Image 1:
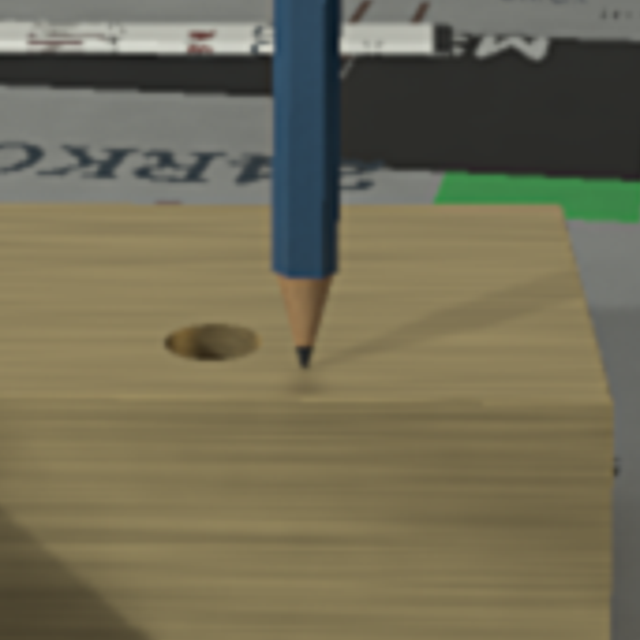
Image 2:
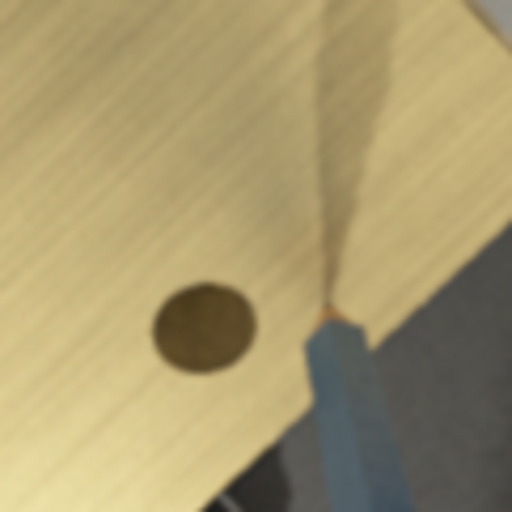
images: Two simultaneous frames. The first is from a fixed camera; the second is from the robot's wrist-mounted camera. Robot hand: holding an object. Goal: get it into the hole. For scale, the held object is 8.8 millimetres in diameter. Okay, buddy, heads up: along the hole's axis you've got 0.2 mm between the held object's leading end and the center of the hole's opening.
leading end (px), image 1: (304, 367)
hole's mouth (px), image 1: (213, 342)
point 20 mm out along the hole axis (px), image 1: (210, 201)
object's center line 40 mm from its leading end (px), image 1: (307, 65)
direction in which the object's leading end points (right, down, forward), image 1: [0.00, 1.00, 0.09]
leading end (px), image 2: (327, 305)
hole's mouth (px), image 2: (205, 329)
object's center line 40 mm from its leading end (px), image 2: (364, 469)
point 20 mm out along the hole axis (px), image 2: (220, 420)
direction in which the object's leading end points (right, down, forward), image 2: [-0.18, -0.28, 0.94]
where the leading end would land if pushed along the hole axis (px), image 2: (327, 304)
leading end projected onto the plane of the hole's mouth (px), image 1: (304, 369)
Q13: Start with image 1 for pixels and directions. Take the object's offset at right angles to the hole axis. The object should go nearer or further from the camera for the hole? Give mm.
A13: Further, 10 mm.
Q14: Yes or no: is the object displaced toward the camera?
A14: Yes
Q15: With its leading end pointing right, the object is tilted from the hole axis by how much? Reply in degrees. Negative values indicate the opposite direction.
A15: -1
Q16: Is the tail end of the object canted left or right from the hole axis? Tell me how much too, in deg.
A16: right, 1°
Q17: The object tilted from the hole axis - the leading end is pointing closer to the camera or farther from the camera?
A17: closer
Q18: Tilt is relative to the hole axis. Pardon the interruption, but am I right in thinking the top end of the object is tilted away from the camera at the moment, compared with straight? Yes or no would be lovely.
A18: Yes
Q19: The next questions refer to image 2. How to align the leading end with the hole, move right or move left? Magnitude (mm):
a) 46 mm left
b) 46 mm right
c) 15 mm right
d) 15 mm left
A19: d
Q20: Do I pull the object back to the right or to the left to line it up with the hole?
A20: left
